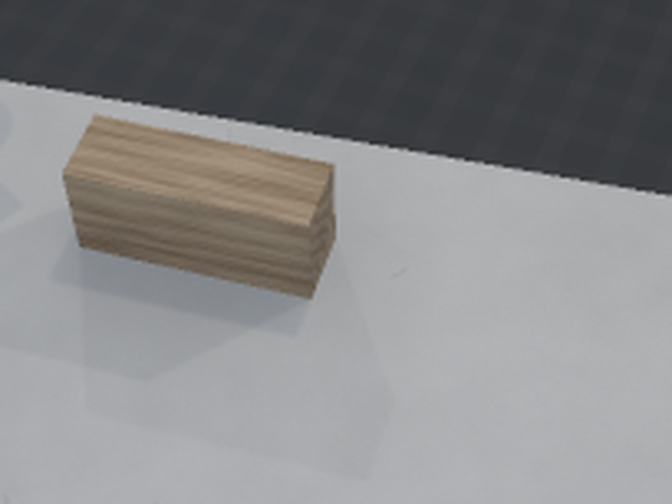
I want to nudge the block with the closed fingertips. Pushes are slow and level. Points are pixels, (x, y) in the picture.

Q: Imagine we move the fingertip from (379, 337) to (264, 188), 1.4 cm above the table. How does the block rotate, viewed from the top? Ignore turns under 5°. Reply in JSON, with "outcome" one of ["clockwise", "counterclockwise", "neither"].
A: {"outcome": "counterclockwise"}
